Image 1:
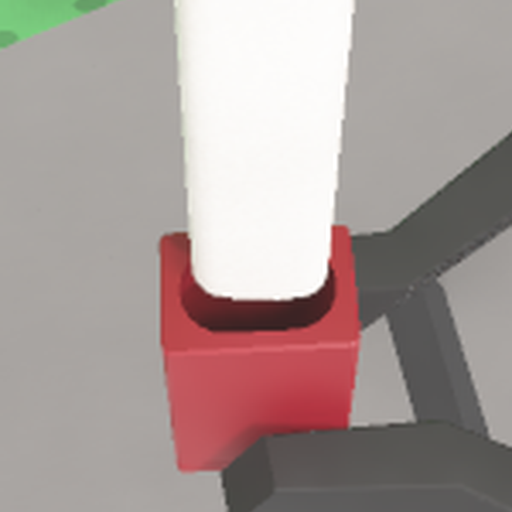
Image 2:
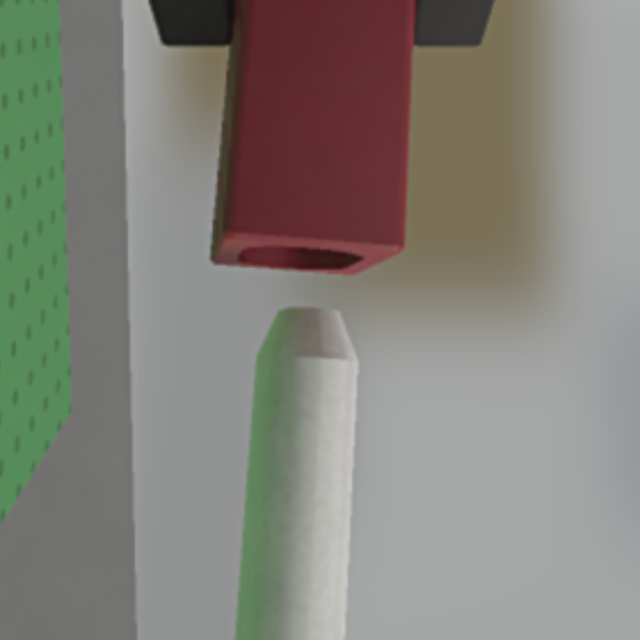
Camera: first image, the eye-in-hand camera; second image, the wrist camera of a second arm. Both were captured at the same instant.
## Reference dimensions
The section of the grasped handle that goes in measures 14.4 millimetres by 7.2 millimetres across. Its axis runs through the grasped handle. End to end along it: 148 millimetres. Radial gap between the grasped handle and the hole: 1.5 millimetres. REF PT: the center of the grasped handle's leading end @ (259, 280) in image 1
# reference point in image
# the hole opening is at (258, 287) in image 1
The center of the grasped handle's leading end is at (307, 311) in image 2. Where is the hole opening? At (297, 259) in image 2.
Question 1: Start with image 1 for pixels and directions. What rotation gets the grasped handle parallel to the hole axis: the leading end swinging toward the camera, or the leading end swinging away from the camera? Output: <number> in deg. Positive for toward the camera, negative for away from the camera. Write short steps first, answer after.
If it were straight, the grasped handle would be seen about 24° from end-on
It's seen about 24° from end-on
Its rear end leans 24 - 24 = 0°
Answer: 0
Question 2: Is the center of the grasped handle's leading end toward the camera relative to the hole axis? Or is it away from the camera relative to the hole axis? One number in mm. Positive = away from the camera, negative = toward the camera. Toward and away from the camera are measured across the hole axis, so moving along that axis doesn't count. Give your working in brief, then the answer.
Image 1: leading end at (259, 280), hole at (258, 287)
Image 2: leading end at (307, 311), hole at (297, 259)
Let g be the gap along the axis, d the offset away from image 1's camera, and s the offset to the right in image 1
s ≈ 0.2 mm
In image 1 it looks 0.7 mm out along the axis: 0.41 g + 0.91 d = 0.7
In image 2 it looks 4.3 mm out along the axis: 0.99 g - 0.02 d - 0.11 s = 4.3
Solving: g = 4.3 mm, d = -1.2 mm
Answer: -1.2
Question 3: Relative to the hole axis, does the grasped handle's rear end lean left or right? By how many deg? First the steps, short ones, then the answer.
Leading end at (259, 280)
30 mm back along its center line: (261, 144)
If it were straight, that would be at (259, 143)
The difference has a component of 1.7 px right
At about 10.77 px/mm, that's 1.7 / 10.77 = 0.2 mm
Its rear end leans asin(0.2 / 30) = 0° that way
Answer: 0°
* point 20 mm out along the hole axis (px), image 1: (258, 203)
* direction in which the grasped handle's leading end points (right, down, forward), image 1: [0.00, 0.62, 0.78]
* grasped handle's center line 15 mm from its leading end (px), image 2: (295, 498)
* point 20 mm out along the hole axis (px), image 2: (280, 505)
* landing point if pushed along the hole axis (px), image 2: (310, 260)
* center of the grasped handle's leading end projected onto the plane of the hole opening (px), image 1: (259, 297)
